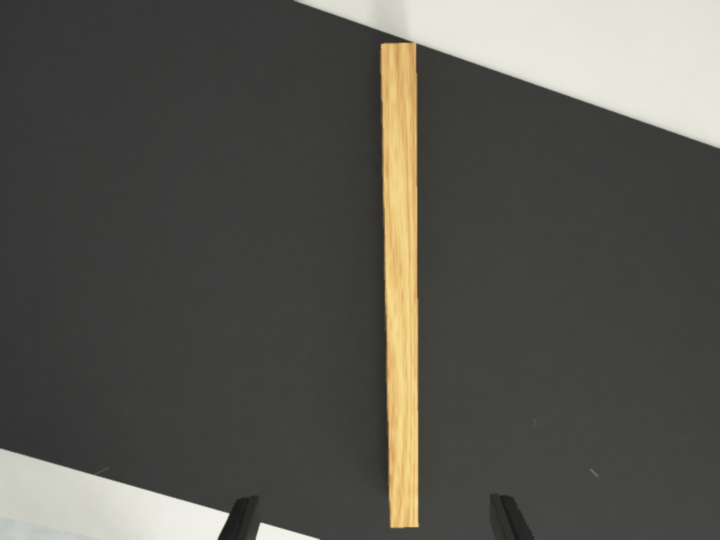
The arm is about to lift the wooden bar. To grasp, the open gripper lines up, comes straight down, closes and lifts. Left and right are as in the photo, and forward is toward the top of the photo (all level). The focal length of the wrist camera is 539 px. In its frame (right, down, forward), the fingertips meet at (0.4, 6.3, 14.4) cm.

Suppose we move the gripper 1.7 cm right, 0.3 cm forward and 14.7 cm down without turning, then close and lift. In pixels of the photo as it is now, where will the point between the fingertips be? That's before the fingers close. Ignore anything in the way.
(403, 316)

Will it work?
No.

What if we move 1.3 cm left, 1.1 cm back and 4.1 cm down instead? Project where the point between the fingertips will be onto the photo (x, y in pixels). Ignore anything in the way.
(334, 455)

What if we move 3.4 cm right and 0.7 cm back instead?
(500, 531)
